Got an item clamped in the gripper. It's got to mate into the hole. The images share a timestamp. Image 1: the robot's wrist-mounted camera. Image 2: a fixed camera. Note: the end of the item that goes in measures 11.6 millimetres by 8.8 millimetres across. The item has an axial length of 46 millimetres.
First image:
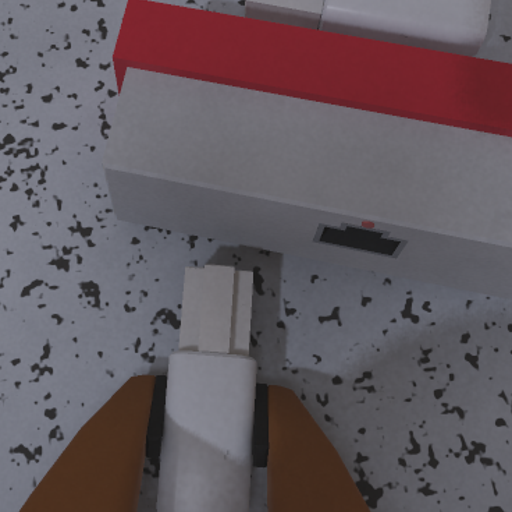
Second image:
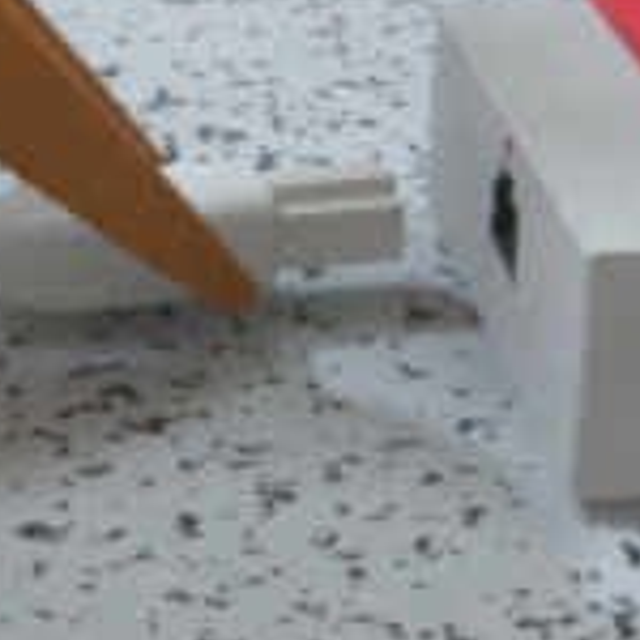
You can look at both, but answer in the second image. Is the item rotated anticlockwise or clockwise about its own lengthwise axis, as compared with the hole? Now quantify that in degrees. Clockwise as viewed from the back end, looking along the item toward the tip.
0 deg
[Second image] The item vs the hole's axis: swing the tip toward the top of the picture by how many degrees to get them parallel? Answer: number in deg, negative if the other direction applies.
-4
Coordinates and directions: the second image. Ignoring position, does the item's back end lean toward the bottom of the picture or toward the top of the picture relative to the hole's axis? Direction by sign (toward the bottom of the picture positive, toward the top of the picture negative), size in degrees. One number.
4
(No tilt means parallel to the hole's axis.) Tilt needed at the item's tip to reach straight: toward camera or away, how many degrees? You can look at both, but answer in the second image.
Toward, 7°
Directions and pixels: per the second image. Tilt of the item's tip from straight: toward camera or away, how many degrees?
Away, 7°
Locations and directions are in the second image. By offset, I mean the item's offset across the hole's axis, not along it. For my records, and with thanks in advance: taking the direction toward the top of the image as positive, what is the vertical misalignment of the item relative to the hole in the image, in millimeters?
+1.3 mm
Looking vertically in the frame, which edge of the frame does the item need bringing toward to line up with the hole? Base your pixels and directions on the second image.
The bottom edge
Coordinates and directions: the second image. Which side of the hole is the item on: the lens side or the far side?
the far side
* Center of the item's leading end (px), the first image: (219, 273)
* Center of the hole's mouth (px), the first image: (358, 241)
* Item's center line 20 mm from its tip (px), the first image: (210, 388)
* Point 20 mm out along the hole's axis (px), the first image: (339, 357)
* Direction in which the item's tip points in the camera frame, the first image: [0.09, -0.95, 0.31]
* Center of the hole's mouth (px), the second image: (504, 223)
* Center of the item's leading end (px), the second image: (389, 213)
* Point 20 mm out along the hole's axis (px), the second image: (316, 227)
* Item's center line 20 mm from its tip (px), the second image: (217, 229)
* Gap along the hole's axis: 8.3 mm
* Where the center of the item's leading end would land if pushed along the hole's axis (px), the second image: (461, 212)
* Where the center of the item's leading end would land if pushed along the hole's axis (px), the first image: (228, 229)
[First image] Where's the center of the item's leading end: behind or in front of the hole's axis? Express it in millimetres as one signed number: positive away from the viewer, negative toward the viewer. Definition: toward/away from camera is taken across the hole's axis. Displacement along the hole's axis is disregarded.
6.4
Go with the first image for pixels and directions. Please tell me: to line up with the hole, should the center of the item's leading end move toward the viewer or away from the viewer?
Toward
